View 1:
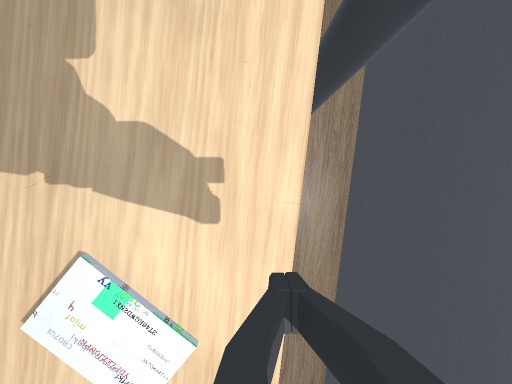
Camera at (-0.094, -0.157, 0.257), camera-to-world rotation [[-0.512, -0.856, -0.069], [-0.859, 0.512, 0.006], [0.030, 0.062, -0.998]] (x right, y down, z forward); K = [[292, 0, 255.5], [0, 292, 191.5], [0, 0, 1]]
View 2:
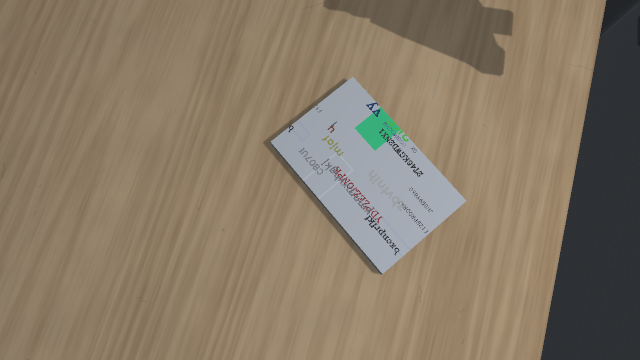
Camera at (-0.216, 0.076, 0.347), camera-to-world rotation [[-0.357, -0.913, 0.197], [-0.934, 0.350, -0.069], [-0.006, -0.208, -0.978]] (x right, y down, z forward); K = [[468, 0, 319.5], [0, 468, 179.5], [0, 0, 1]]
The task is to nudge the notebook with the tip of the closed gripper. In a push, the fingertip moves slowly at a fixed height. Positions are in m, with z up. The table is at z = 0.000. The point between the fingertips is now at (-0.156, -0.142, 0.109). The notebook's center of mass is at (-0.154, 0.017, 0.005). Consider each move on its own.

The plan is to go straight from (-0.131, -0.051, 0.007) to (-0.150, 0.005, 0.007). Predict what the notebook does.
It slides along with almost no turn.

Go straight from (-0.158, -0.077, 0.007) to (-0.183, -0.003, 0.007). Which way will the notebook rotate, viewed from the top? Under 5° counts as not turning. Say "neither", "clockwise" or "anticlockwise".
clockwise

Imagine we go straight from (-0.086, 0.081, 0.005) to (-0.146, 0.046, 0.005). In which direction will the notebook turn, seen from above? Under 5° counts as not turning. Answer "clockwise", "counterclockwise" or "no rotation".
counterclockwise

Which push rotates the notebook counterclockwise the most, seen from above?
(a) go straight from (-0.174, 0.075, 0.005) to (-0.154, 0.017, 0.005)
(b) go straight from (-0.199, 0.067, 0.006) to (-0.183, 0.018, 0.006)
(b)

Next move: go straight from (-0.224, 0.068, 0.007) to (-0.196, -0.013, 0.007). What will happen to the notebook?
It slides, and turns counterclockwise by about 40° (seen from above).

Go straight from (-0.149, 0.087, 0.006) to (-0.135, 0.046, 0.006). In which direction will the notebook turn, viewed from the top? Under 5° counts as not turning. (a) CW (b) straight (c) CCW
a

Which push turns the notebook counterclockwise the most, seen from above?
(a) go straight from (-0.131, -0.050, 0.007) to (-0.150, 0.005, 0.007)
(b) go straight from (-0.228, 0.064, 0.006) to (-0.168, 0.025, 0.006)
(b)

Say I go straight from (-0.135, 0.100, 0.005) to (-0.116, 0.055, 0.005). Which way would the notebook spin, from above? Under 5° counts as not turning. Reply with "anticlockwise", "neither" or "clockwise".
clockwise

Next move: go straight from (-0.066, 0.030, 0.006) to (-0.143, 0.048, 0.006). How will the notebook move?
It slides, and turns counterclockwise by about 25° (seen from above).

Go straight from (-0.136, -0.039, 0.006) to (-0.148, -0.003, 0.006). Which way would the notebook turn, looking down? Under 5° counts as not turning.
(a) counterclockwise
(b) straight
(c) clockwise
b

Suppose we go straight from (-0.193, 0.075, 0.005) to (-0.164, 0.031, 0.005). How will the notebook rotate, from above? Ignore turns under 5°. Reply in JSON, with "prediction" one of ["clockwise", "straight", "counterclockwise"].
{"prediction": "straight"}
